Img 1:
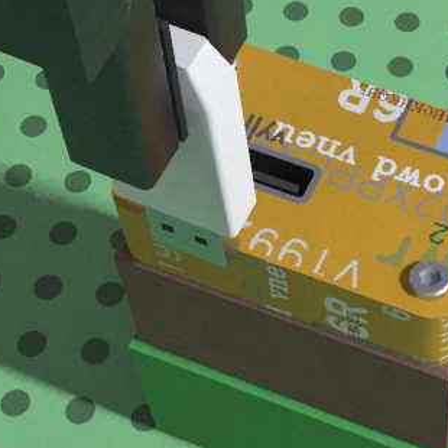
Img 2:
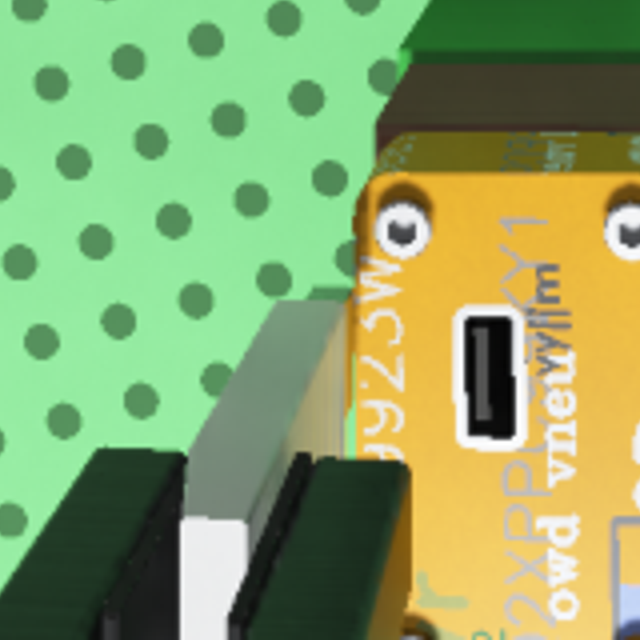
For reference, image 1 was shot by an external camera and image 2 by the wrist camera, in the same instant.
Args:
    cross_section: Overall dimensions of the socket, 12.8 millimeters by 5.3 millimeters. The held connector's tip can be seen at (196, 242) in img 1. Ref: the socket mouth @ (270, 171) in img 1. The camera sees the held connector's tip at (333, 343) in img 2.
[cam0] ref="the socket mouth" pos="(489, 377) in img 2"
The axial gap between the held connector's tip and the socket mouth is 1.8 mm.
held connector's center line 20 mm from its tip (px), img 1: (178, 165)
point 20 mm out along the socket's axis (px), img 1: (259, 92)
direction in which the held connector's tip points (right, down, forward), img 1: [-0.01, 0.53, 0.85]
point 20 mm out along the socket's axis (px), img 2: (469, 472)
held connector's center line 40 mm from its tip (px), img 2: (237, 552)
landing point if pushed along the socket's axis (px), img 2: (336, 336)
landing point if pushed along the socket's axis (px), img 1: (198, 248)
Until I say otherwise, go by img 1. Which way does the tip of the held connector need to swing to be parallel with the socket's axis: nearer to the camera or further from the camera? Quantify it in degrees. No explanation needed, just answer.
0°
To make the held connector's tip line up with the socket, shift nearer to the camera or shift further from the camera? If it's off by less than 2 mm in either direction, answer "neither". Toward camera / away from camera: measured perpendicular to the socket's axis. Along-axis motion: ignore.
further
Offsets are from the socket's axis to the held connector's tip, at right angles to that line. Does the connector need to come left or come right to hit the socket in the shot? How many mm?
Right, 12 mm
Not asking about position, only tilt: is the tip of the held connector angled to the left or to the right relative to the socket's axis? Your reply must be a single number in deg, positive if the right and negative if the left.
0
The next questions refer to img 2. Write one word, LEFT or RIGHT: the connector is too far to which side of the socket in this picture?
LEFT
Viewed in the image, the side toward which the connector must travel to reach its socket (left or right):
Right
